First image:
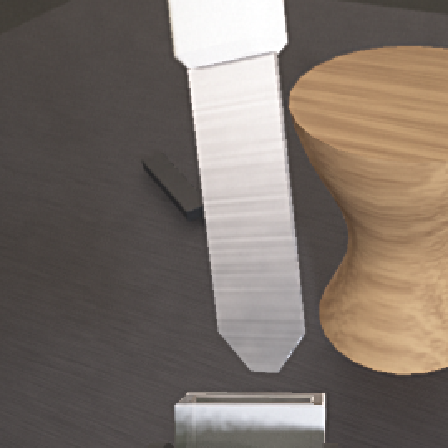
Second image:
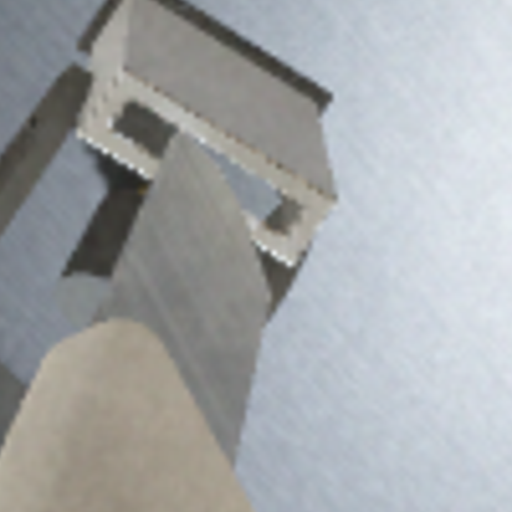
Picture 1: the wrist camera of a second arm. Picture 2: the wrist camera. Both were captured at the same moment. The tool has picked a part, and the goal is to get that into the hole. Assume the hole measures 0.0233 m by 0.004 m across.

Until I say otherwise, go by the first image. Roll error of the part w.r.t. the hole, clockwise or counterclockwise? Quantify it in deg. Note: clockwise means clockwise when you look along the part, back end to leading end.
Clockwise, 29 deg

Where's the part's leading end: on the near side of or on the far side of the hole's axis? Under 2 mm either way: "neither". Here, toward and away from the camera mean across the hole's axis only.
neither

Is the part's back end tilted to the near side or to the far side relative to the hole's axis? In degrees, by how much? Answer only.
Near side, 3 deg

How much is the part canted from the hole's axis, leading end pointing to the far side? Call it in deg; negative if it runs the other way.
3
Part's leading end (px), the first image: (264, 371)
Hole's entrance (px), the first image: (252, 398)
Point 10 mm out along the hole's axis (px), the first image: (253, 348)
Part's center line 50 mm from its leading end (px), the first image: (237, 120)
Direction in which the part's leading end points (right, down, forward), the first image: [0.09, 0.99, 0.10]
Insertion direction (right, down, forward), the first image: [-0.01, 1.00, 0.03]
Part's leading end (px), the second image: (229, 191)
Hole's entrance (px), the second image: (208, 169)
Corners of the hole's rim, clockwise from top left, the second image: (130, 99), (305, 208), (285, 236), (110, 129)
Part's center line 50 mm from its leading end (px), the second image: (170, 382)
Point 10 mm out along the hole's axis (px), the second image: (210, 199)
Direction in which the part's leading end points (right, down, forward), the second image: [0.06, -0.23, 0.97]
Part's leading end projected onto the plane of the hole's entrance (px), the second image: (228, 176)
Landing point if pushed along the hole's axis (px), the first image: (264, 397)

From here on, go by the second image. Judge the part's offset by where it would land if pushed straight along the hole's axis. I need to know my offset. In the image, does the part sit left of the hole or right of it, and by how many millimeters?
Right of it, 2.1 mm

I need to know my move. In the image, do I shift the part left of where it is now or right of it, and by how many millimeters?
Left of it, 2.1 mm
